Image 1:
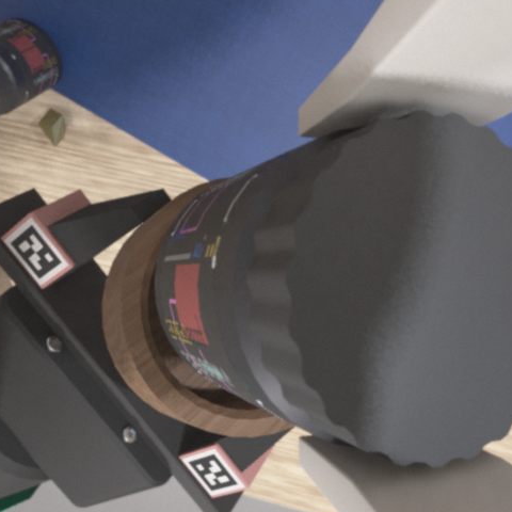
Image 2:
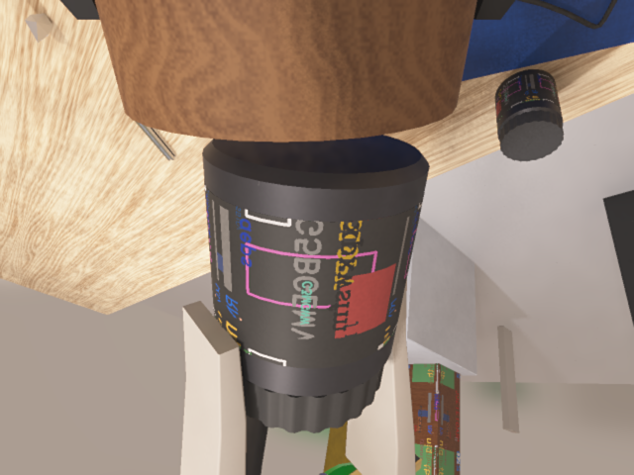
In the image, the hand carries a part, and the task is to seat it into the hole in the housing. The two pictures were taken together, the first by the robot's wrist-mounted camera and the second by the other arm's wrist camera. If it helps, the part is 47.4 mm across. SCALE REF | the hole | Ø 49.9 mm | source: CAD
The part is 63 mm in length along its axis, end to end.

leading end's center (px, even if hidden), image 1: (261, 283)
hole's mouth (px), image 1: (256, 303)
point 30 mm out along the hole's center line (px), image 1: (317, 294)
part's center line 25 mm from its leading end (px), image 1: (312, 285)
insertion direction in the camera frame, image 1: [-0.50, 0.10, 0.86]
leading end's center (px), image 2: (317, 142)
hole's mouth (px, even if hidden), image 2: (293, 94)
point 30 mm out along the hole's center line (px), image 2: (297, 225)
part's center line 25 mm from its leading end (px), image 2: (310, 246)
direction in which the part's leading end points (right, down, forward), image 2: [0.06, -0.89, -0.45]
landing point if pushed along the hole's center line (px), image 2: (317, 94)
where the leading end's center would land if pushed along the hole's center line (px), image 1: (245, 287)

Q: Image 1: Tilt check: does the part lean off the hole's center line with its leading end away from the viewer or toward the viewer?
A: away

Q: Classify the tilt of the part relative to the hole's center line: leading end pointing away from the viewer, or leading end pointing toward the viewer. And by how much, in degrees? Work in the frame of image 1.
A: 2.8° away

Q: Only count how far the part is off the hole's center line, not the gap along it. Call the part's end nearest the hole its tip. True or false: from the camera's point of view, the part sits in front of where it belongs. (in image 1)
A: True

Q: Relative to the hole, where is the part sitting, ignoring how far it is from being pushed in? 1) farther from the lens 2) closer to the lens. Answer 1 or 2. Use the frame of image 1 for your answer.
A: 2

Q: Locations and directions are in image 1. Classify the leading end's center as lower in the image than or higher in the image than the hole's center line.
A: higher

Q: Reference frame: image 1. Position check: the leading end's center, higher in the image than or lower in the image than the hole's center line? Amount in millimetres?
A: 4.3 mm higher

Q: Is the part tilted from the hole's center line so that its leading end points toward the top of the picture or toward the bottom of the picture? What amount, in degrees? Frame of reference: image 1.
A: 5.5° up

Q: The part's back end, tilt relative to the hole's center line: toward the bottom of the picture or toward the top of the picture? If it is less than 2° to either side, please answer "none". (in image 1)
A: down

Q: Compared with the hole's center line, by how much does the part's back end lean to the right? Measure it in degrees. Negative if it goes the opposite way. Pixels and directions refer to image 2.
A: -3.8

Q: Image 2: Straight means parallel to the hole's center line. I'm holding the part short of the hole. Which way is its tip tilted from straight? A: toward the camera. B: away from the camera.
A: B

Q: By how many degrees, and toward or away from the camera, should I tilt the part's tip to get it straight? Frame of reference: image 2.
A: 4.9 degrees, toward the camera.
